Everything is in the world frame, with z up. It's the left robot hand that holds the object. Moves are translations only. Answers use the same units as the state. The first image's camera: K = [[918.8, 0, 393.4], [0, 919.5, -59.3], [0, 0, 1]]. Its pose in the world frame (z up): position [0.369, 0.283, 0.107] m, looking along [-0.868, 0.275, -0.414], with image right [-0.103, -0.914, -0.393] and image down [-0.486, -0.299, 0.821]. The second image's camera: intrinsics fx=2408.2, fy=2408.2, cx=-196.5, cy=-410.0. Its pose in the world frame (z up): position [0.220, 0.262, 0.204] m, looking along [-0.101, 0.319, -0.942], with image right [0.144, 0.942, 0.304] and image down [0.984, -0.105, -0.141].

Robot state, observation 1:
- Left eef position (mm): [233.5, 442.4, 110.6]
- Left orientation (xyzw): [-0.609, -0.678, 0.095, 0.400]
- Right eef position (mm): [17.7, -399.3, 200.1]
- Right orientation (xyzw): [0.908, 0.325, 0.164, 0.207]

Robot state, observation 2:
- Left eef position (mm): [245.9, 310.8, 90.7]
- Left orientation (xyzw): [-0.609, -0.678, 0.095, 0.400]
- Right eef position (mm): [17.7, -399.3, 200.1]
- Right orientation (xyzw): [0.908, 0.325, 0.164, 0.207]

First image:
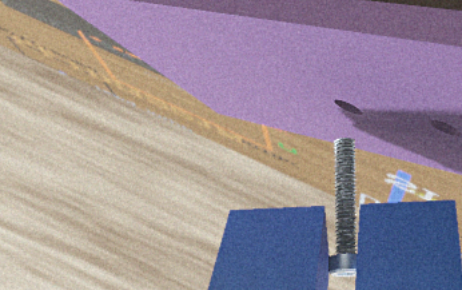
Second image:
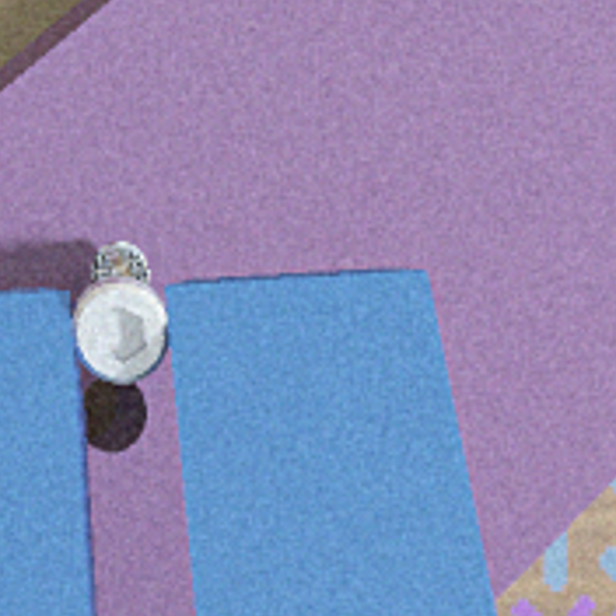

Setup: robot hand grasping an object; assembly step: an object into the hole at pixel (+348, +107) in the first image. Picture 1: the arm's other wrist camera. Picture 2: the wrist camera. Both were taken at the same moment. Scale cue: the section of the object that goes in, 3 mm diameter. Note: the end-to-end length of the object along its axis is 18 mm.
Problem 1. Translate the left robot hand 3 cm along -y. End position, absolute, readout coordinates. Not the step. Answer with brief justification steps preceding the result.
Now at [245.9, 310.8, 90.7]
Move by [0.0, -30.0, 0.0]
x: 245.9 + 0.0 = 245.9
y: 310.8 - 30.0 = 280.8
z: 90.7 + 0.0 = 90.7
Answer: [245.9, 280.8, 90.7]
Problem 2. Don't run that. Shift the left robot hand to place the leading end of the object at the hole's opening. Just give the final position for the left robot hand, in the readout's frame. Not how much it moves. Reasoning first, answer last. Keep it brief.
Now at [245.9, 310.8, 90.7]
Move by [8.1, -0.7, -2.4]
x: 245.9 + 8.1 = 254.0
y: 310.8 - 0.7 = 310.1
z: 90.7 - 2.4 = 88.3
Answer: [254.0, 310.1, 88.3]
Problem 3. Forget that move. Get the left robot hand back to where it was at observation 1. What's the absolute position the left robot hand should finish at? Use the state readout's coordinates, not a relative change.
[233.5, 442.4, 110.6]
